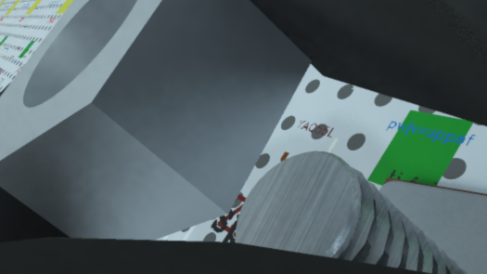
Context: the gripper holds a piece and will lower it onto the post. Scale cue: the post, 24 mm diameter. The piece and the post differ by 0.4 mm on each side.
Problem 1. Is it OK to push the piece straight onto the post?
Yes. It's lined up and straight, so slide it straight on.
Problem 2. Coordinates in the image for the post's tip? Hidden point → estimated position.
[289, 210]
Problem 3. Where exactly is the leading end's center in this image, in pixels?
[187, 122]
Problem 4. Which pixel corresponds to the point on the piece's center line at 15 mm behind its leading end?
[112, 58]
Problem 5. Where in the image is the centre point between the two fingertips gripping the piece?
[146, 43]
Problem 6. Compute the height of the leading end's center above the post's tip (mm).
23.3
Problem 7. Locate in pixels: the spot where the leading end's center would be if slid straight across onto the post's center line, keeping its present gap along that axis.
[187, 122]
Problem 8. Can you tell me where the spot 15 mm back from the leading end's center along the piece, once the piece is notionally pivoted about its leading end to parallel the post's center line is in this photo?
[112, 58]
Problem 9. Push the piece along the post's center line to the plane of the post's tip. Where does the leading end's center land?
[289, 211]
